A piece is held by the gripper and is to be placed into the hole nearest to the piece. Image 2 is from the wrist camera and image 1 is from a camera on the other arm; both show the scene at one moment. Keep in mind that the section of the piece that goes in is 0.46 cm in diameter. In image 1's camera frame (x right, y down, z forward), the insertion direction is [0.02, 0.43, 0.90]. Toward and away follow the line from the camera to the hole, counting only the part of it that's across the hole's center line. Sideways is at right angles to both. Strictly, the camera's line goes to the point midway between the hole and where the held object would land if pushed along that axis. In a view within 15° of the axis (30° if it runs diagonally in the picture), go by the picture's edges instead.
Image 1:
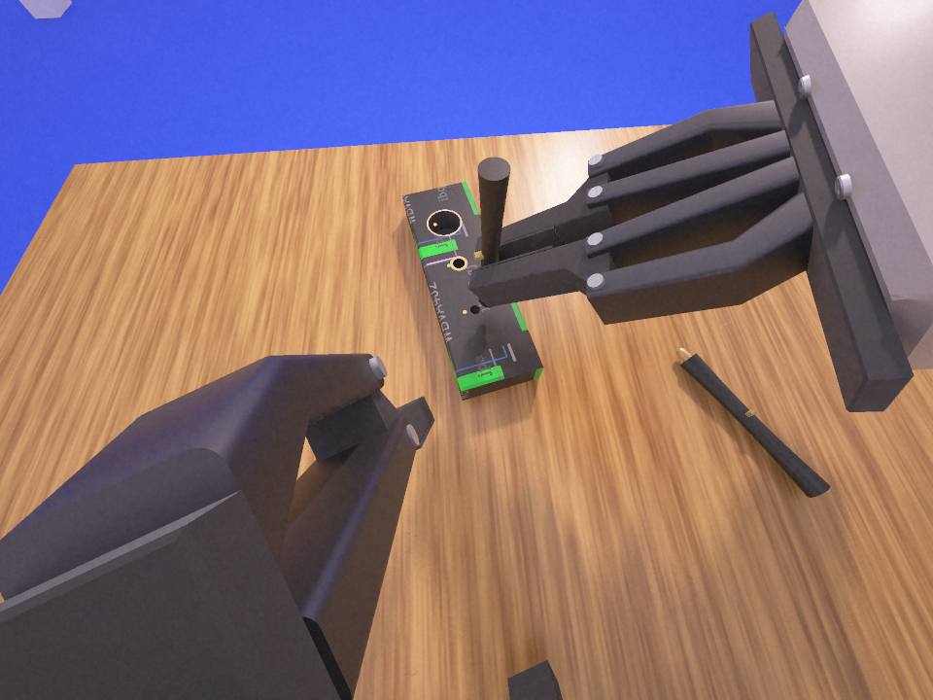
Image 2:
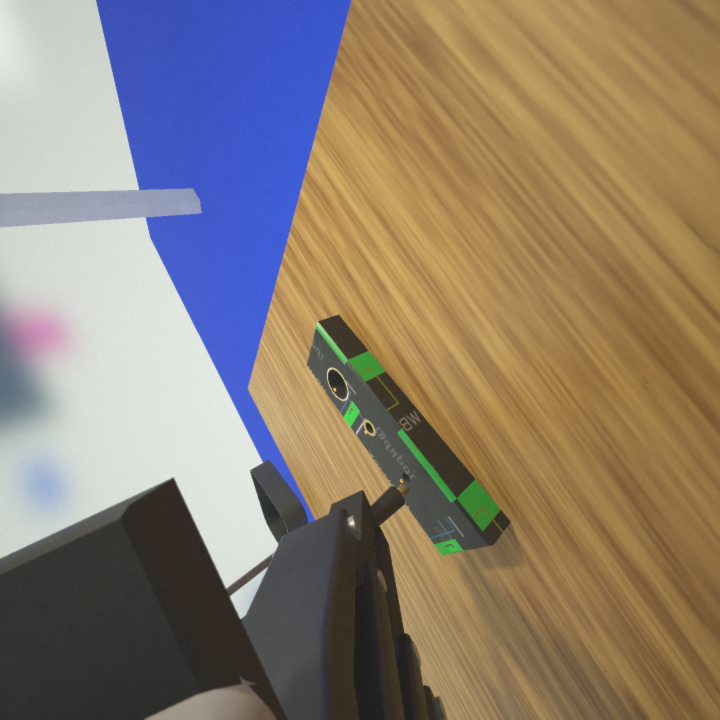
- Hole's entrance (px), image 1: [475, 309]
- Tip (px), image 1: [488, 304]
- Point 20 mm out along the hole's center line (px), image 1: [474, 285]
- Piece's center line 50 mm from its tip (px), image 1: [491, 231]
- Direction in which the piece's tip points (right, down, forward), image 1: [0.02, 0.40, 0.92]
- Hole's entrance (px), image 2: [406, 477]
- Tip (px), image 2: [405, 487]
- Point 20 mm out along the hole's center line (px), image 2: [375, 503]
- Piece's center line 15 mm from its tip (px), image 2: [382, 509]
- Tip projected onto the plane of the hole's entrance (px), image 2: [415, 479]
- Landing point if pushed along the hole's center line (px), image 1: [488, 311]

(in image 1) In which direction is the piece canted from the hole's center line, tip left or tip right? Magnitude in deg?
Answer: 0°

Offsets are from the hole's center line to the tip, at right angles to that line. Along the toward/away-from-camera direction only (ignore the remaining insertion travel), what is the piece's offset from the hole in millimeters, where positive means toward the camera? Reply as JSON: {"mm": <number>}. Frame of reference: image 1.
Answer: {"mm": 1}

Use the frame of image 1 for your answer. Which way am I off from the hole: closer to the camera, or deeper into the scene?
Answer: Closer to the camera.

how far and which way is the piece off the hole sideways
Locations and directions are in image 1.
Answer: 6 mm right

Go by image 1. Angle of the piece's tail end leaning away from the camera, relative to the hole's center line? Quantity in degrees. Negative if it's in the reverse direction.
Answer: -2

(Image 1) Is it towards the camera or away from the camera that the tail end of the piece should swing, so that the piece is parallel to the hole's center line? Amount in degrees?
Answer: Away, 2°

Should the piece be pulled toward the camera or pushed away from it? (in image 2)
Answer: pushed

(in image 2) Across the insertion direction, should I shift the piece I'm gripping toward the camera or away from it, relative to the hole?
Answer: I should shift it away from the camera.
